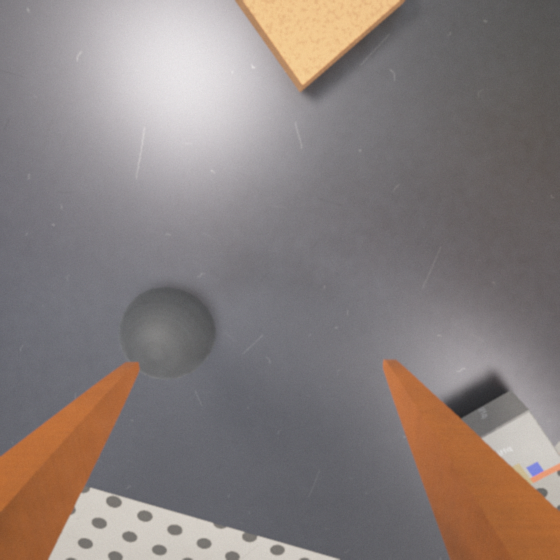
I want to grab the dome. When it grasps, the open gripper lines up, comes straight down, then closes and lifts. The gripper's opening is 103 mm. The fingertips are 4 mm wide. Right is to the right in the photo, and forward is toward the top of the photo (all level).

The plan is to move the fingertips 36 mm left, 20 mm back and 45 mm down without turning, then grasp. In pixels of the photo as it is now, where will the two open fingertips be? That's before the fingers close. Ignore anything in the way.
(106, 352) and (294, 350)

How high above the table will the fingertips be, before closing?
22 mm

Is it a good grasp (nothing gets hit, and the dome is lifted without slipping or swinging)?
No
